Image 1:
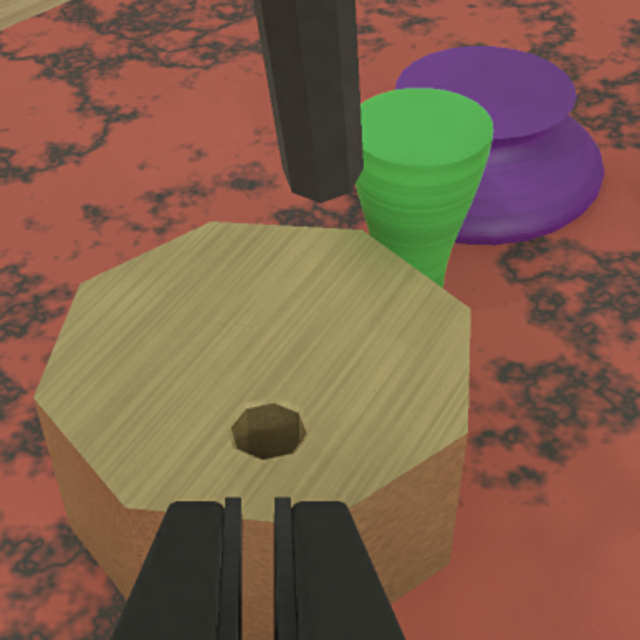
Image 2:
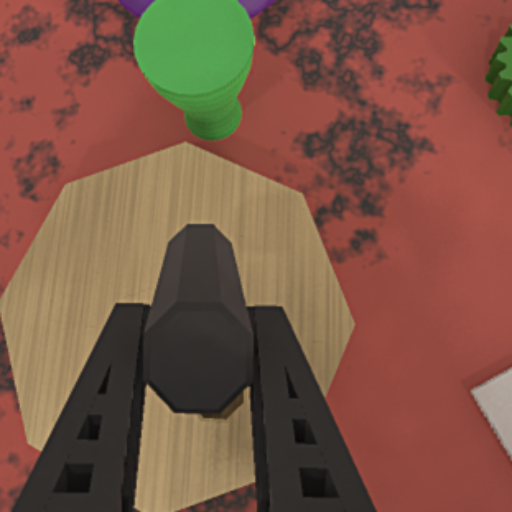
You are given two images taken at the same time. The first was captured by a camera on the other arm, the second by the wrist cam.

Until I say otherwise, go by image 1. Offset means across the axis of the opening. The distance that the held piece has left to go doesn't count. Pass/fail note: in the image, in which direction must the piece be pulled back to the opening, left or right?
Left
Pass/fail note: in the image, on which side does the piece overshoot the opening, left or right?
Right
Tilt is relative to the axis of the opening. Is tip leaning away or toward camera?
away
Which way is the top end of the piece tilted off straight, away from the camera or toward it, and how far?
Toward the camera, 22 degrees
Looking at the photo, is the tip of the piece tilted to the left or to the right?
To the right.
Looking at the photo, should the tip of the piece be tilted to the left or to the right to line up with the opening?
To the left.
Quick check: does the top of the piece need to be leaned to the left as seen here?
No.
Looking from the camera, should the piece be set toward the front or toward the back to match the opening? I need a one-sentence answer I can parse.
It should be set toward the front.
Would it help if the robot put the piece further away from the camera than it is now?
No
